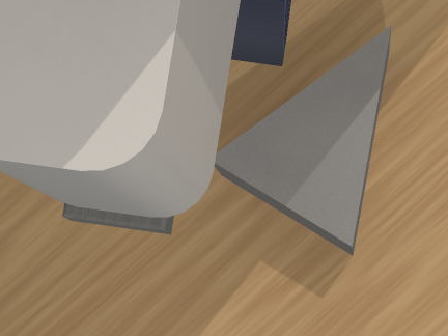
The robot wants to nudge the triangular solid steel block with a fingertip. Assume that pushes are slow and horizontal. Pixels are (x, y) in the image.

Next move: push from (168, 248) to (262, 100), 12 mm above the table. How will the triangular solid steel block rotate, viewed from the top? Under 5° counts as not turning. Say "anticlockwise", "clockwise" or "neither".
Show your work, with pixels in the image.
In the image, it goes mostly up.
The center of mass is at (319, 152).
The push's line passes left of the center of mass.
Pushing up, left of the center of mass, turns it clockwise.
Answer: clockwise
